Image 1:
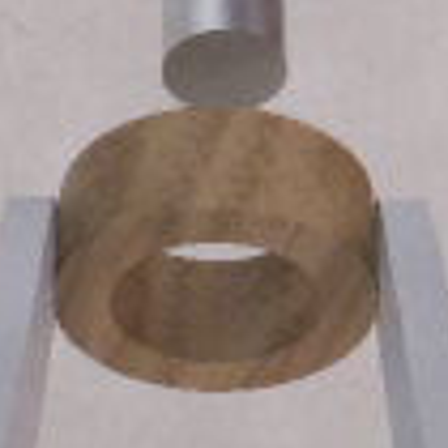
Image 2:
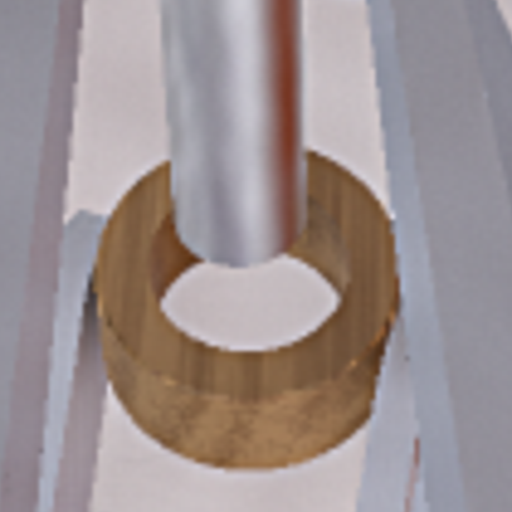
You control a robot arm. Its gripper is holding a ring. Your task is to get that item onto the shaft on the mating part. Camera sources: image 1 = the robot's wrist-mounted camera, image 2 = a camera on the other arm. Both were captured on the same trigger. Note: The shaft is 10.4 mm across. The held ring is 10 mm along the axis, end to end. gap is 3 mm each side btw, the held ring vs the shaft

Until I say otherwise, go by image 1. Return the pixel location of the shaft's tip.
(224, 72)
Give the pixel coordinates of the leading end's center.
(216, 201)
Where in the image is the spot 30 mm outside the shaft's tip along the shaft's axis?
(231, 385)
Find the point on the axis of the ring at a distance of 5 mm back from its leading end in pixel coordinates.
(216, 254)
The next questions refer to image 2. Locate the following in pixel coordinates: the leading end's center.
(248, 262)
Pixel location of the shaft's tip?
(239, 211)
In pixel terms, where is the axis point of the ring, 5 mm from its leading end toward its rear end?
(249, 299)
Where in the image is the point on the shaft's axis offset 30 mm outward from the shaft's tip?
(249, 444)
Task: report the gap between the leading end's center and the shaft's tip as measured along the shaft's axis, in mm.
10.6 mm
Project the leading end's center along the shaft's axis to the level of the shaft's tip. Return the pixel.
(245, 175)
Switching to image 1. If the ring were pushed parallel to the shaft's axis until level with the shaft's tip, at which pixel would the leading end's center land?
(214, 99)
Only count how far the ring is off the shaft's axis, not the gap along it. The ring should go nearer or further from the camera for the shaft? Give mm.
Nearer, 3.5 mm.
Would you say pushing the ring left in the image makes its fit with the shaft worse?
Yes
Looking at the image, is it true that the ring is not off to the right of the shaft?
Yes
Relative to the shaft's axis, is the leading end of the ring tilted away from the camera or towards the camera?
towards
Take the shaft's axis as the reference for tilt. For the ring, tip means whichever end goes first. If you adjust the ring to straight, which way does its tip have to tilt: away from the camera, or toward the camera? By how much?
Away from the camera, 2 degrees
